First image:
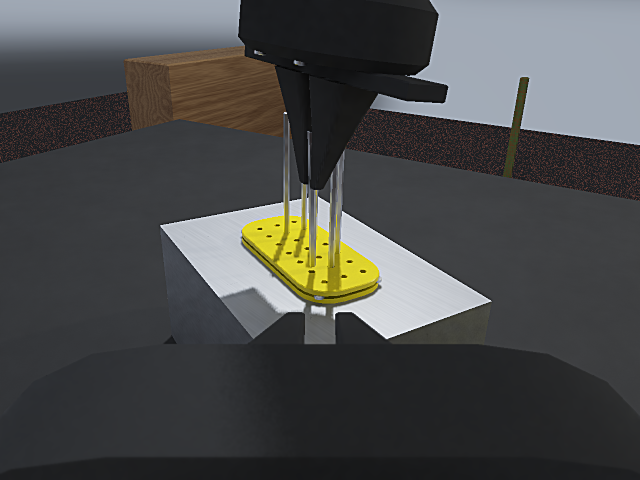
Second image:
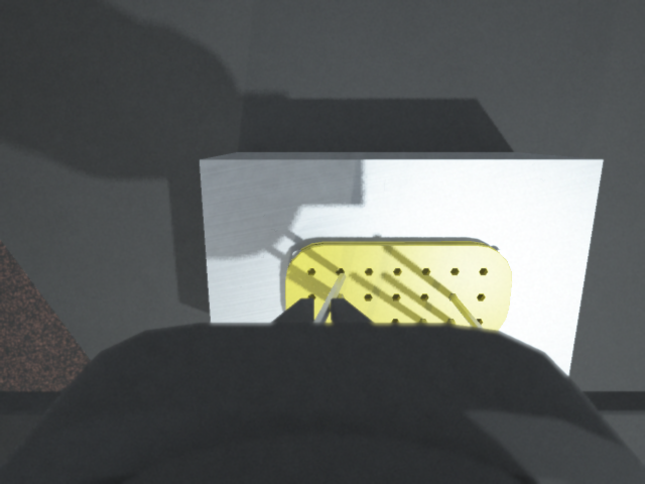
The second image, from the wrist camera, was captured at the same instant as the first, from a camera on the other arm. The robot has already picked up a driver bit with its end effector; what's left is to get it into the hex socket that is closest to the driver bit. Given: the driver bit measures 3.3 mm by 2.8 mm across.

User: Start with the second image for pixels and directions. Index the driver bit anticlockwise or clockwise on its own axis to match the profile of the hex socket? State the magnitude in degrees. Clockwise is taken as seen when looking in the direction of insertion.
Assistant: Can't tell exactly from this view: somewhere between 23° clockwise and 9° anticlockwise. A closer look or another angle would help.

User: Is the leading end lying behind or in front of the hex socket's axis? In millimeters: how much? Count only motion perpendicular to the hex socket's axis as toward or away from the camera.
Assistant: Behind, 1.2 mm

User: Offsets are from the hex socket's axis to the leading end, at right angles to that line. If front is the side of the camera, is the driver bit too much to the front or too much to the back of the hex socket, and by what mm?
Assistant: Too much to the back, 1.2 mm.

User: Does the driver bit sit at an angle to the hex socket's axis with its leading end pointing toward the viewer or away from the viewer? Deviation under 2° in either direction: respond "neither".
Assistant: Away

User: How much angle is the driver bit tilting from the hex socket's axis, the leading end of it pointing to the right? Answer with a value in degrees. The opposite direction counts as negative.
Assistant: 8

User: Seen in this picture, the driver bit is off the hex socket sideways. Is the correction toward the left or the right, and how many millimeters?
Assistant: Toward the left, 0.6 mm

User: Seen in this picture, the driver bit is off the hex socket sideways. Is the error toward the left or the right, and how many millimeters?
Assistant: Toward the right, 0.6 mm
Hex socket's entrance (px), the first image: [311, 271]
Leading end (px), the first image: [312, 265]
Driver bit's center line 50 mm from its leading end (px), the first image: [311, 177]
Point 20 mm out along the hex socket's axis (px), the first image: [312, 234]
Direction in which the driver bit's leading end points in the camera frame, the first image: [0.00, 0.81, 0.59]
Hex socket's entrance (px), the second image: [340, 272]
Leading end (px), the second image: [342, 276]
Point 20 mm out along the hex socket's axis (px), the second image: [342, 288]
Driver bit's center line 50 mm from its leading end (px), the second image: [324, 311]
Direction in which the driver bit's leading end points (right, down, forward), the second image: [0.15, -0.13, 0.98]
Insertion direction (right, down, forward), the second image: [0.00, -0.24, 0.97]
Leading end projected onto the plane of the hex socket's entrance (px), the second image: [342, 274]
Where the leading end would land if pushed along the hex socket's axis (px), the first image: [312, 270]

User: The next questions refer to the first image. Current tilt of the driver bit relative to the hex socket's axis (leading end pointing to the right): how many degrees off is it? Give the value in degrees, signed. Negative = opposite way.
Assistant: 1
